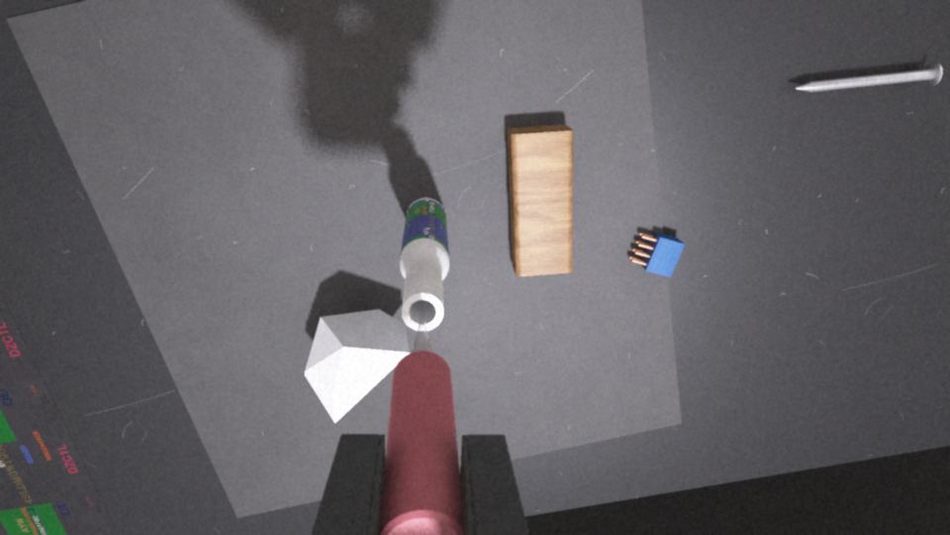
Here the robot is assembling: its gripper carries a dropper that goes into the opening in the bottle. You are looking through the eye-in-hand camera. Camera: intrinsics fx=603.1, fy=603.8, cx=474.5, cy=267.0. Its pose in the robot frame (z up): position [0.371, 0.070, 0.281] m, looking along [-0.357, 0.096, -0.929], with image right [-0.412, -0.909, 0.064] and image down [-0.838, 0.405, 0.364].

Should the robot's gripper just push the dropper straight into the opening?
Yes. It's lined up and straight, so guide it straight in.
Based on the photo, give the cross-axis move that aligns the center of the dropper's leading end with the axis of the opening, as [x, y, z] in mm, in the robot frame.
[0.0, 0.0, 0.0]
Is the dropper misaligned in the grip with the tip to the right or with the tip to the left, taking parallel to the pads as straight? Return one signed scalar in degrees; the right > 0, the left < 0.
-1
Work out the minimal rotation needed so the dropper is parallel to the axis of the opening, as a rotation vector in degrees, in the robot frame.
[-2, -1, 0]
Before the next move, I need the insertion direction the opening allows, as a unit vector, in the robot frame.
[0.00, 0.00, -1.00]
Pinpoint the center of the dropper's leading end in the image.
[422, 322]
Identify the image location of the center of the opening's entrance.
[422, 312]
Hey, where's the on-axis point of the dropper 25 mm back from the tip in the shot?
[422, 354]
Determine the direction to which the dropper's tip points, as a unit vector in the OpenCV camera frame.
[-0.08, -0.33, 0.94]
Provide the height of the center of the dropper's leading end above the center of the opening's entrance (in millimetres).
8
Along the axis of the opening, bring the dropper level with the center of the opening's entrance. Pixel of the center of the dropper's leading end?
[422, 312]
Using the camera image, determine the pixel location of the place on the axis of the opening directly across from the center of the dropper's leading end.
[422, 322]
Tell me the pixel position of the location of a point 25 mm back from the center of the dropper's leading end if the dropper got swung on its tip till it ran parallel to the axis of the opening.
[420, 356]
